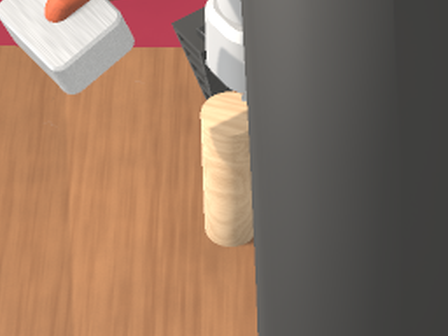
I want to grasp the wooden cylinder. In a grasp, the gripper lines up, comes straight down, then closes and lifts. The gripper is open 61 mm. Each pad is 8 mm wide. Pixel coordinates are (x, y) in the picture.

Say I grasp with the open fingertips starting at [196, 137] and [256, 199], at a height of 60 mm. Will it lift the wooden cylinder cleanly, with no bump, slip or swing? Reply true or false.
true
